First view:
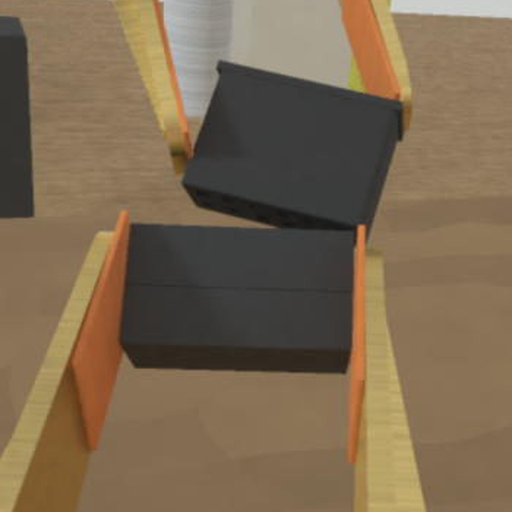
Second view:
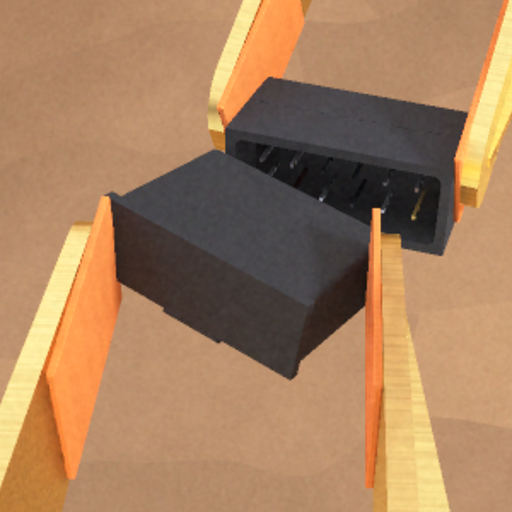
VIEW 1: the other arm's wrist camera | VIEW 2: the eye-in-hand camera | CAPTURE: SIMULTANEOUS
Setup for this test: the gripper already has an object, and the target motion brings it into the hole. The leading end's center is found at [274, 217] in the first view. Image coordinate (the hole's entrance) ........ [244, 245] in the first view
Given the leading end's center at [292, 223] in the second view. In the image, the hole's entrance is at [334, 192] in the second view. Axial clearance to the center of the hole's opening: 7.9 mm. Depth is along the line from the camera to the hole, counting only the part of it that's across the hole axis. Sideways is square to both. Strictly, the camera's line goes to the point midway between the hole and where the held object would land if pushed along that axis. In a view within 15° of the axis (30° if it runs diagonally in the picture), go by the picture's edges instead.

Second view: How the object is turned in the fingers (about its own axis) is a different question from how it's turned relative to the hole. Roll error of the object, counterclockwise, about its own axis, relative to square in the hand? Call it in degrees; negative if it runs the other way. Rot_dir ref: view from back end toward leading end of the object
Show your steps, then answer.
Across its leading end, its midline runs from [207, 179] to [382, 270]
Square in the fingers, that would run from [206, 196] to [385, 252]
So it's rolled about 11° clockwise
=> -11

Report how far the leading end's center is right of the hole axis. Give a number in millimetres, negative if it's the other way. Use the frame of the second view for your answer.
-3.9

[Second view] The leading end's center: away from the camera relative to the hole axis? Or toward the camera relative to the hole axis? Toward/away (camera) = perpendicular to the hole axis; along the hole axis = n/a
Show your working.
The second view: leading end at [292, 223], hole at [334, 192]
The first view: leading end at [274, 217], hole at [244, 245]
Let g be the gap along the axis, d the offset away from the second view's camera, and s the offset to the right in the second view
s ≈ -3.9 mm
In the second view it looks 8.7 mm out along the axis: 0.56 g + 0.83 d + 0.01 s = 8.7
In the first view it looks 6.2 mm out along the axis: 0.93 g - 0.33 d - 0.17 s = 6.2
Solving: g = 7.8 mm, d = 5.3 mm
=> away

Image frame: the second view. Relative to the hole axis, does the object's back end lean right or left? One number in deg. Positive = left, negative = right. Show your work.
Leading end at [292, 223]
20 mm back along its center line: [227, 266]
If it were straight, that would be at [255, 284]
The difference has a component of 33.4 px left
At about 5.98 px/mm, that's 33.4 / 5.98 = 5.6 mm
Its back end leans asin(5.6 / 20) = 16° that way, so its leading end points right
=> 16

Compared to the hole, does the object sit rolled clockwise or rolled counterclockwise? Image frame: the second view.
clockwise

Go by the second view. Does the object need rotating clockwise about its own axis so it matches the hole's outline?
no
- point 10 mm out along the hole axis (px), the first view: [247, 200]
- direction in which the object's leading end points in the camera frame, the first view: [-0.28, 0.93, -0.24]
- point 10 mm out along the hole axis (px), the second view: [319, 220]
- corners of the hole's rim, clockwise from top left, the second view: [235, 138], [441, 178], [433, 246], [235, 206]
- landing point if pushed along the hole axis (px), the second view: [305, 201]
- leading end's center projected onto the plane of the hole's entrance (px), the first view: [272, 252]

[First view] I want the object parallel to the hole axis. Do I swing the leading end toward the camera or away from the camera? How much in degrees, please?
toward, 6 deg

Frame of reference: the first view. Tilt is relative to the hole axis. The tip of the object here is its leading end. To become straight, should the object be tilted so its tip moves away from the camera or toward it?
It should be tilted so its tip moves toward the camera.
